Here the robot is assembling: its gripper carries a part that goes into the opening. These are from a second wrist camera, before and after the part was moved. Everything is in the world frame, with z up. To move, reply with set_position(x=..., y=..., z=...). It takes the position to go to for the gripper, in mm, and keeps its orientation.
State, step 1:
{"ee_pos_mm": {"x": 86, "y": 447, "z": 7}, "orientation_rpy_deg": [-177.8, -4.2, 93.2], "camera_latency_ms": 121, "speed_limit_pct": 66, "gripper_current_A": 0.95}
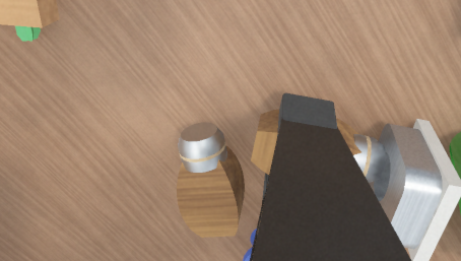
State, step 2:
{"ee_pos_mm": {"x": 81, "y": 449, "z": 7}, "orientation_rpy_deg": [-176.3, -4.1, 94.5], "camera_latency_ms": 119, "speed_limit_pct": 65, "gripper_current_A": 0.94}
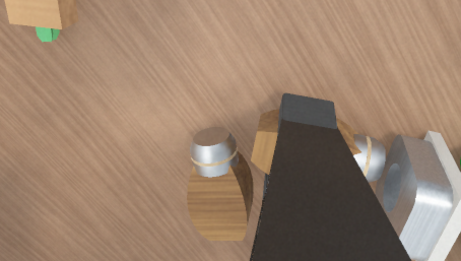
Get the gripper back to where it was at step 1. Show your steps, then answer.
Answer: Now at {"x": 81, "y": 449, "z": 7}
Move by {"x": 5, "y": -2, "z": 0}
x: 81 + 5 = 86
y: 449 - 2 = 447
z: 7 + 0 = 7
Answer: set_position(x=86, y=447, z=7)
